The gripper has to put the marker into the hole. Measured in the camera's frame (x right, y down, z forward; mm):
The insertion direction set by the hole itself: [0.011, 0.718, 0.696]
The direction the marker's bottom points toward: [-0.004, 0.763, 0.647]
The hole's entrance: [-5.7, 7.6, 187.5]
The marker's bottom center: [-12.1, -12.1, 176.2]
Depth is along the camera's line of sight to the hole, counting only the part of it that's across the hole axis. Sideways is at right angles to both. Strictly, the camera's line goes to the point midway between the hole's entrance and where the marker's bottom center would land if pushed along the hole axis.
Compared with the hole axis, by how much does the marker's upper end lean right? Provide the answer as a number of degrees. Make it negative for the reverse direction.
1
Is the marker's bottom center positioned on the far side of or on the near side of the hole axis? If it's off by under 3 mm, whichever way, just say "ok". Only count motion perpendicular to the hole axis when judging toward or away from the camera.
Far side
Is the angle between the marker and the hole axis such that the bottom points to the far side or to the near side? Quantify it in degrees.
Near side, 4°
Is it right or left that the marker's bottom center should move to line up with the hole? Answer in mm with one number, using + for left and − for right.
-6
